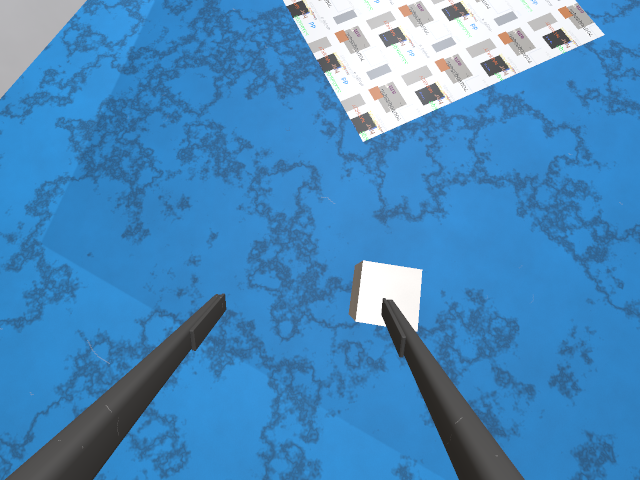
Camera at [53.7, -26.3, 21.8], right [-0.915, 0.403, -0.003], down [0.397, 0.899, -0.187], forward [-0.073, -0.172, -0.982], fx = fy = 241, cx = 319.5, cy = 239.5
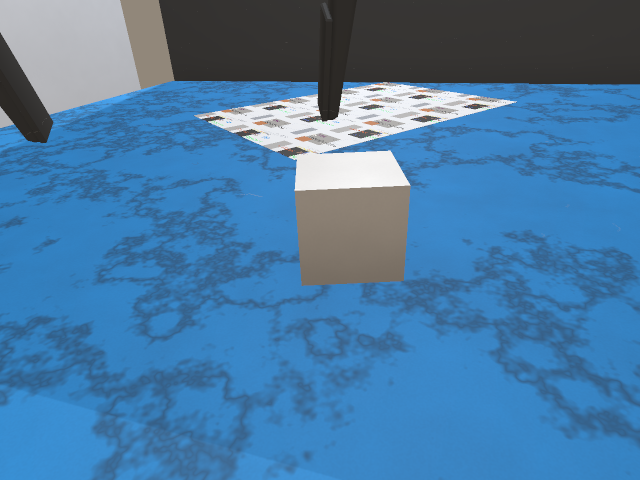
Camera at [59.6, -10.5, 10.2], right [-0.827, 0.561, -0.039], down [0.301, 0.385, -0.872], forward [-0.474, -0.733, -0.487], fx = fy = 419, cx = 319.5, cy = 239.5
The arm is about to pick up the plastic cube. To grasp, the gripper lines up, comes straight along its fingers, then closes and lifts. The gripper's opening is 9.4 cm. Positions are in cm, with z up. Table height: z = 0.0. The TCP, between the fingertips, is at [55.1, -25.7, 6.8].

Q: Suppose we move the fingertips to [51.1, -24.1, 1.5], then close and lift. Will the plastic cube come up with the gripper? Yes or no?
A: Yes

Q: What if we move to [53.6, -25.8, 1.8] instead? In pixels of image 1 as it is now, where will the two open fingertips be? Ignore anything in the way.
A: [267, 289] and [383, 292]

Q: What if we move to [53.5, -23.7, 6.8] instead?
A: [262, 322] and [420, 327]

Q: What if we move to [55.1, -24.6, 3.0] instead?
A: [250, 312] and [375, 316]

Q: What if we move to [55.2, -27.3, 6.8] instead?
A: [216, 277] and [368, 281]

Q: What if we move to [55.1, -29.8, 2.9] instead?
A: [227, 250] and [346, 253]

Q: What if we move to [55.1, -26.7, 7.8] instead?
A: [213, 286] and [378, 291]

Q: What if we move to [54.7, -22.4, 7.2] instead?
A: [248, 354] and [416, 360]

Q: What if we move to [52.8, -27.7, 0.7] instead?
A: [270, 264] and [377, 267]
